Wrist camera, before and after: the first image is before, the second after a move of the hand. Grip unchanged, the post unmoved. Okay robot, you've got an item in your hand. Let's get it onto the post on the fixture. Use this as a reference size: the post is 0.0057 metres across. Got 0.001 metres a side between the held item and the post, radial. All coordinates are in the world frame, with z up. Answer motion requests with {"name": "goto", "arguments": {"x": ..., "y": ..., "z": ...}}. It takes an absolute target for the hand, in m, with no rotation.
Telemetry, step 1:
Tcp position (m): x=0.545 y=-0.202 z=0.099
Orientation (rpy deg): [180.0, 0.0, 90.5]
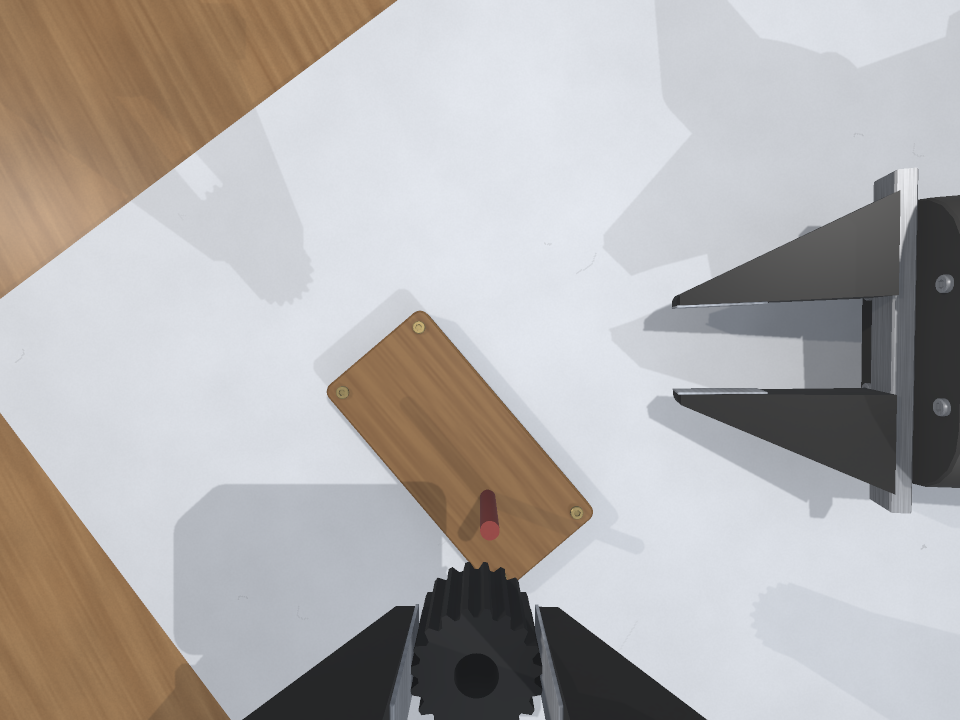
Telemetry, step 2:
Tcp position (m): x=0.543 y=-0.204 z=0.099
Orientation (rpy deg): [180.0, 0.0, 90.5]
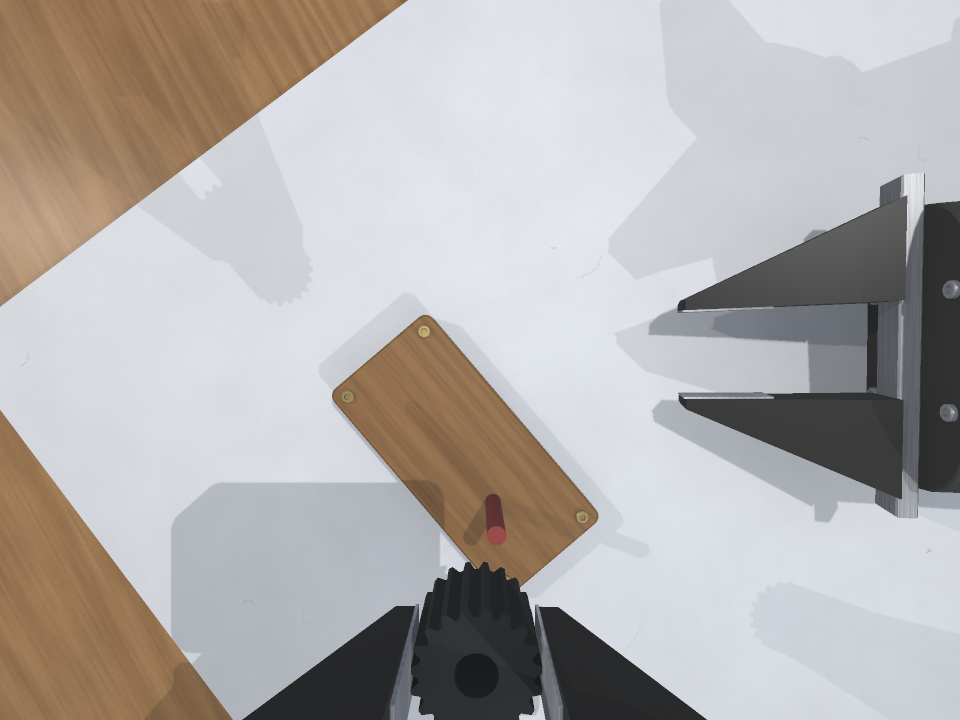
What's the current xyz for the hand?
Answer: x=0.543 y=-0.204 z=0.099
